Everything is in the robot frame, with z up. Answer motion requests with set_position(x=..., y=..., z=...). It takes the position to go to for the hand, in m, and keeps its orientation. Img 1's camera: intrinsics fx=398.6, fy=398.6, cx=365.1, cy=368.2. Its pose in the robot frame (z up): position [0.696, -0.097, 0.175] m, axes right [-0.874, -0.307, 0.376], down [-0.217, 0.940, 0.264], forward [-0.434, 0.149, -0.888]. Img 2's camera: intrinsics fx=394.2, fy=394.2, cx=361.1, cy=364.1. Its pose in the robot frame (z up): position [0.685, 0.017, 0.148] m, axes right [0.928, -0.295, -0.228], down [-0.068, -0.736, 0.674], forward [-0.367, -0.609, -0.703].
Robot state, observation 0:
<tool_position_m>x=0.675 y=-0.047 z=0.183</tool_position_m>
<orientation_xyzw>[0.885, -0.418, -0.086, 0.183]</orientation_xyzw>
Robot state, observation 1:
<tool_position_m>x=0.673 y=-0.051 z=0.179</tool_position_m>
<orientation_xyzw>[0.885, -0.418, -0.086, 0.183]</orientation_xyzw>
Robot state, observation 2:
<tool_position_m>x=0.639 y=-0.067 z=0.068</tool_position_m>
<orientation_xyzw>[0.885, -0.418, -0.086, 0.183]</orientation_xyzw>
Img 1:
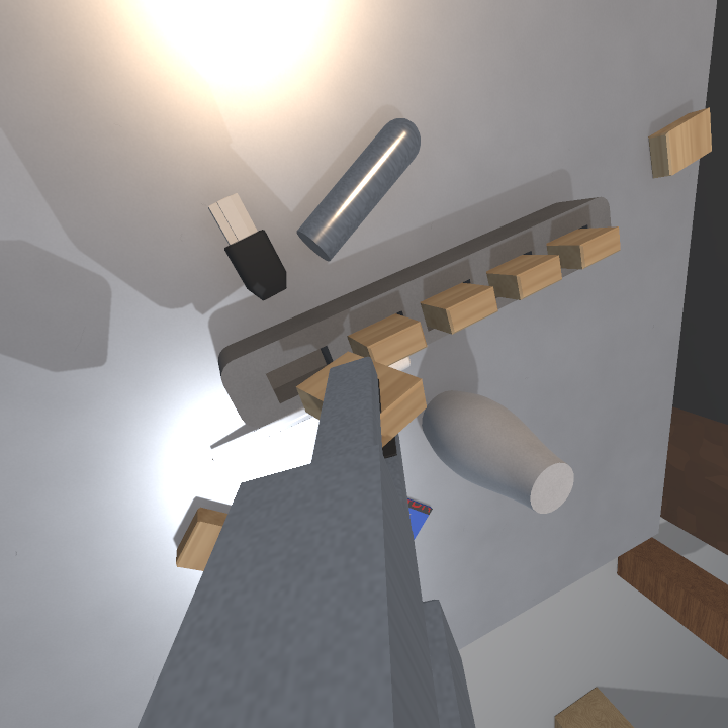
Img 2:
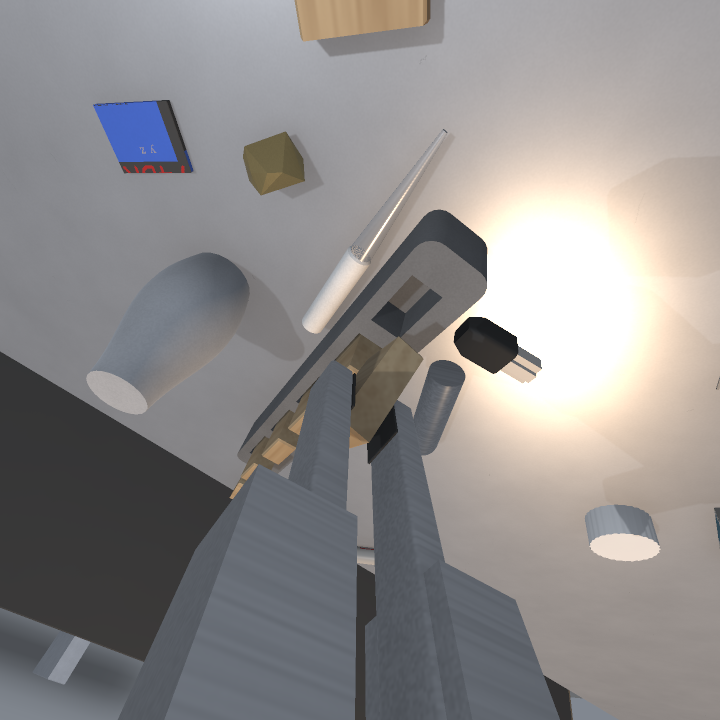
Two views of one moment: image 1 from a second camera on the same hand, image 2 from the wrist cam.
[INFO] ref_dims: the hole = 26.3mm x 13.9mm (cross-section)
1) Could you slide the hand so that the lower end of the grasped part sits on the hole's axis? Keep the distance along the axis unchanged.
set_position(x=0.640, y=-0.062, z=0.068)
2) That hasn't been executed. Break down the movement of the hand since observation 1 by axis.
x=-0.034 y=-0.016 z=-0.111
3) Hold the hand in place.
set_position(x=0.639, y=-0.067, z=0.068)
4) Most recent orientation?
[0.885, -0.418, -0.086, 0.183]
